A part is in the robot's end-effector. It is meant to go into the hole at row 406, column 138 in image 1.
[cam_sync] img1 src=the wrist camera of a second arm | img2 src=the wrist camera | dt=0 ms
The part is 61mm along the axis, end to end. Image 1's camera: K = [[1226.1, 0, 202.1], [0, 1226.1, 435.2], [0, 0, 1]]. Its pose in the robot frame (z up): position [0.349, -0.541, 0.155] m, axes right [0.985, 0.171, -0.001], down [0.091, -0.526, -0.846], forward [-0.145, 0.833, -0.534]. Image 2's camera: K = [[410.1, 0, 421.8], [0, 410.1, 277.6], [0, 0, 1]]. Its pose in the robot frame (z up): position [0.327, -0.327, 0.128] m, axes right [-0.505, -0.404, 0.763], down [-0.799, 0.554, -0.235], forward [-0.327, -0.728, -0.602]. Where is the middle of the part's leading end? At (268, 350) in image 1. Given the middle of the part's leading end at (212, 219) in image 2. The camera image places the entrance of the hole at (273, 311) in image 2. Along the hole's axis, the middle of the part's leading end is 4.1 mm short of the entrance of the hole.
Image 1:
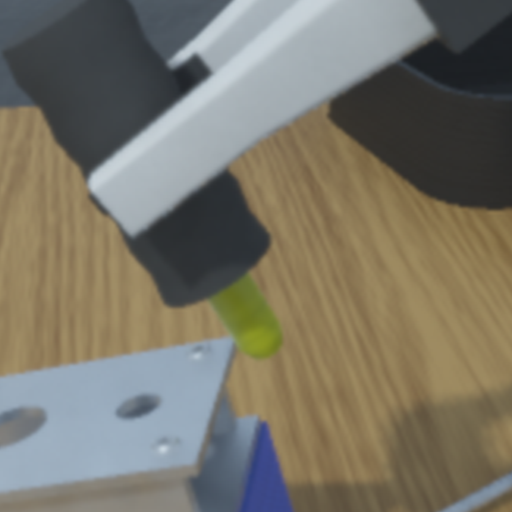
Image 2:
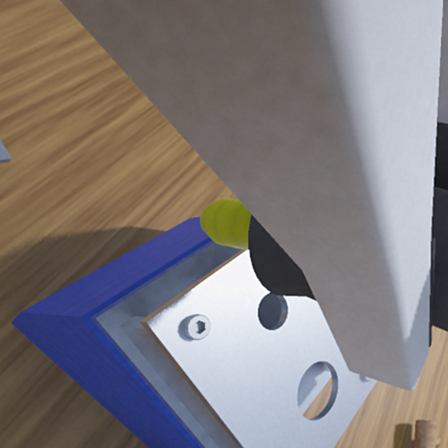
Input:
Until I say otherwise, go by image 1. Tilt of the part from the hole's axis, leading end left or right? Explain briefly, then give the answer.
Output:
Leading end at (268, 350)
50 mm back along its center line: (96, 79)
If it were straight, that would be at (182, 40)
The difference has a component of 93.2 px left
At about 7.07 px/mm, that's 93.2 / 7.07 = 13.2 mm
Its rear end leans asin(13.2 / 50) = 15° that way, so its leading end points right
So: right
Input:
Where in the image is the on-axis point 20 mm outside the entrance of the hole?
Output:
(101, 297)
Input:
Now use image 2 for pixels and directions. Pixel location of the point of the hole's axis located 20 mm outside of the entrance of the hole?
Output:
(349, 314)
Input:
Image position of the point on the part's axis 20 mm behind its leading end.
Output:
(314, 237)
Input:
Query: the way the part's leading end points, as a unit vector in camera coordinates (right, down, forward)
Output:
[-0.93, -0.18, 0.31]
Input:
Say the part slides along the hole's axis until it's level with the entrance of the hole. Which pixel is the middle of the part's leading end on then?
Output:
(198, 221)
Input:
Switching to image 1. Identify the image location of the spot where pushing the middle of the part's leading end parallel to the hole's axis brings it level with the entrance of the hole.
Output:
(274, 372)
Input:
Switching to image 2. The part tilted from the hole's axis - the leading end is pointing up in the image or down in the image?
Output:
up
